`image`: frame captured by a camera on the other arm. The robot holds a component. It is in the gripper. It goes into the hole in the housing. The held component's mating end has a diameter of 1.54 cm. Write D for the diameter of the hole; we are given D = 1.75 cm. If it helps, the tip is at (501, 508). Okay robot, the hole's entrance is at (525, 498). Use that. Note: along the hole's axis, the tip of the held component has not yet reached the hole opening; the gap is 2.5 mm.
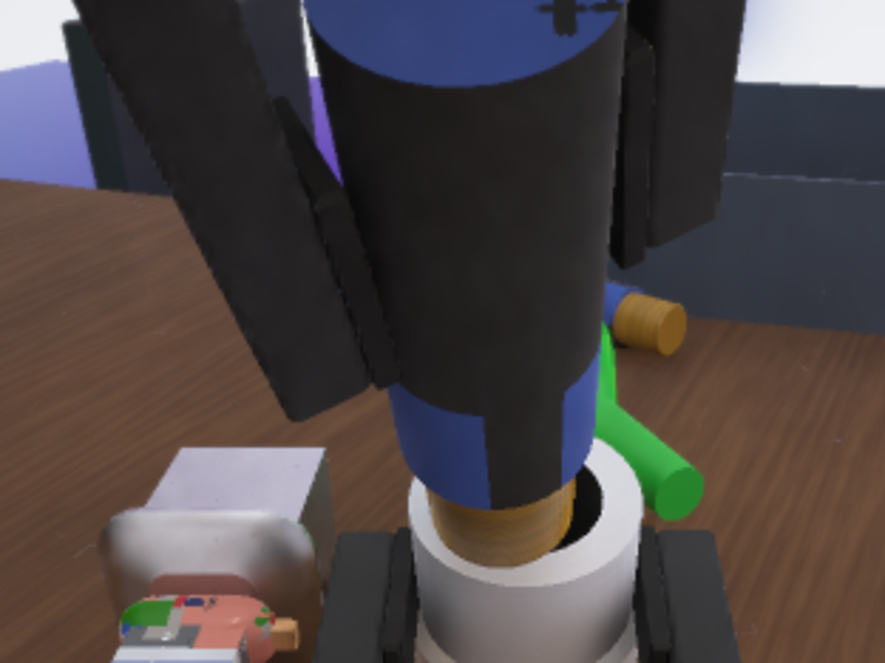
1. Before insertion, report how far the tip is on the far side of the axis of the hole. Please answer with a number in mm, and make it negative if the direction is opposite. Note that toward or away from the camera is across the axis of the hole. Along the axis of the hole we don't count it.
-4.0
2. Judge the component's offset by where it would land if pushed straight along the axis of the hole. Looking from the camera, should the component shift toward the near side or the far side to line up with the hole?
Far side
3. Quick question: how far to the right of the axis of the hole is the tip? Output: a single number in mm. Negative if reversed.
-2.6
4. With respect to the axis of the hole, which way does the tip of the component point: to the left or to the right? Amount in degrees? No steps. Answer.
1° right
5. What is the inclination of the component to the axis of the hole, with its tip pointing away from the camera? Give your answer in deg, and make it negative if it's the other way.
+15
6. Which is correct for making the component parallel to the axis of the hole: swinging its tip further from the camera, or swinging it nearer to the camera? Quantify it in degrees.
15° nearer
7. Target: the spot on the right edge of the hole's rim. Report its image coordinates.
(603, 496)
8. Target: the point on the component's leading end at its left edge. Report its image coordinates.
(434, 509)
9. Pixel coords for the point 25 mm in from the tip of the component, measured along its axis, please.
(492, 366)
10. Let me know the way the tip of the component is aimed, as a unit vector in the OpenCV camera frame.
[0.02, 0.45, 0.89]
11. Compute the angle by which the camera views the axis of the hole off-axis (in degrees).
45
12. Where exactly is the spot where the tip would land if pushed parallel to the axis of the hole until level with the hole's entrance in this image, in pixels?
(502, 524)
